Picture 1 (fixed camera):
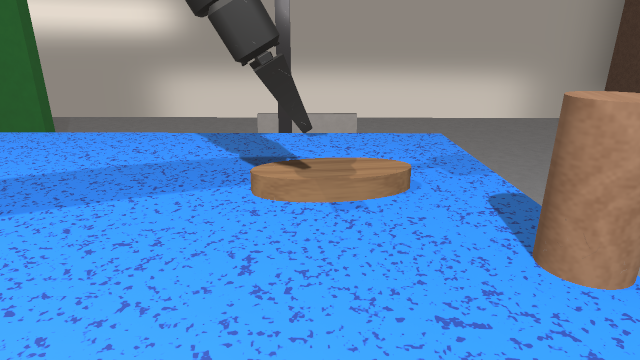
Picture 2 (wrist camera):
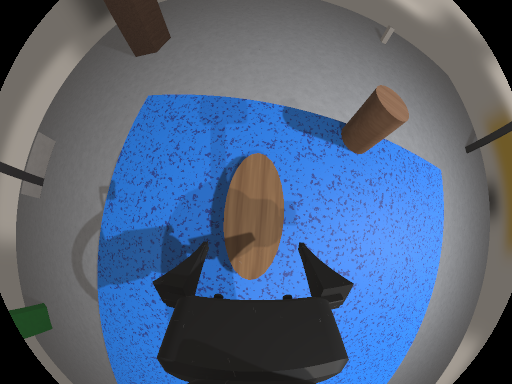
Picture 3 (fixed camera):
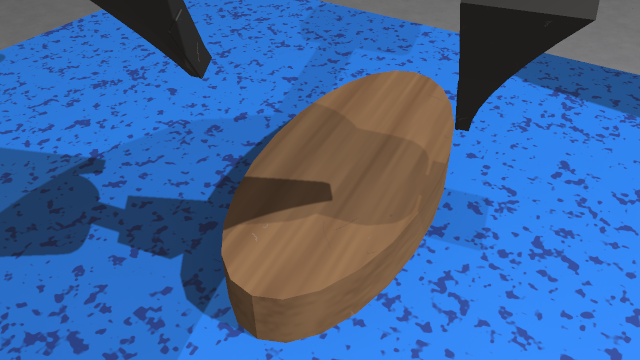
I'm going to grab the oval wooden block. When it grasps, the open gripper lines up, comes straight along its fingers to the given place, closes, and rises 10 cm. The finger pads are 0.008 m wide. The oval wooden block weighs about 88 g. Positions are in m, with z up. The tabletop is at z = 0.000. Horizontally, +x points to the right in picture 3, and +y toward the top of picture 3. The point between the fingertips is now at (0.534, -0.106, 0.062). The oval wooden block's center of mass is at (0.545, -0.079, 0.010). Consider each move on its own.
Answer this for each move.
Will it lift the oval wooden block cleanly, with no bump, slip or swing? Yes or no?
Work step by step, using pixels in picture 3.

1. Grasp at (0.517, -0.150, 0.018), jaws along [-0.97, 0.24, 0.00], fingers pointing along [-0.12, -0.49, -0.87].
Open fingertips: (134, 288) and (401, 343)
Their height above the table: 0.018 m
Way in: clear.
The fingers overlap it by 0.004 m from their tips.
They only catch its edge, so the first finger pushes it aside.
Answer: No

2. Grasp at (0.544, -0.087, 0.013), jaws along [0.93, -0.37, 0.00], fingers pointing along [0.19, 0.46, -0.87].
Open fingertips: (258, 160) and (454, 208)
Their height above the table: 0.013 m
Way in: clear.
The fingers overlap it by 0.011 m from their tips.
Width at the pads: 0.064 m
Once gripped, the pads press on it head-on.
Weight: about 88 g
Center of mass: (352, 176)
The pads can hold that.
Answer: Yes
